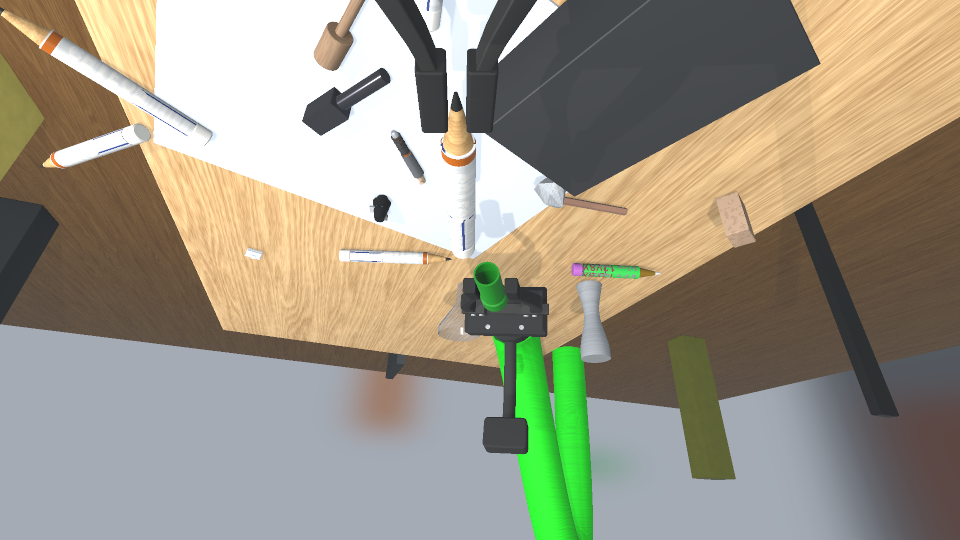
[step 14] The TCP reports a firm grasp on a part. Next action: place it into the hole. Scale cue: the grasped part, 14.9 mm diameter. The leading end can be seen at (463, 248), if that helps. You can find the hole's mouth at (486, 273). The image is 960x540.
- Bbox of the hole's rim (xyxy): [475, 263, 497, 284]
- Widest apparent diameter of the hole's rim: 23 px
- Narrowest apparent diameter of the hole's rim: 21 px
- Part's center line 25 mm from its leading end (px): (462, 231)
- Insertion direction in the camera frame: [0.16, 0.40, 0.91]
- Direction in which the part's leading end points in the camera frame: [0.00, 0.37, 0.93]
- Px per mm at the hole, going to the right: 1.4
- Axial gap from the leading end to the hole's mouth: 37.8 mm
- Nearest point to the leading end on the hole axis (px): (478, 251)
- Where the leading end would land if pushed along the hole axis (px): (472, 271)

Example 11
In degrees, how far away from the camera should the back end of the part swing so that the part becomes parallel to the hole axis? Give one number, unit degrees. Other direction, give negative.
5

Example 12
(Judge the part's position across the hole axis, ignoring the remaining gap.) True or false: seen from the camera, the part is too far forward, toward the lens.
False

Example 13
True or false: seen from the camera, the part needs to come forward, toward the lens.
True

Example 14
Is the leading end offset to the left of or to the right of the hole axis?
Left

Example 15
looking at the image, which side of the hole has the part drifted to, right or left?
left

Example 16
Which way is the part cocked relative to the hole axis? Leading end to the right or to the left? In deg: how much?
Left, 8°
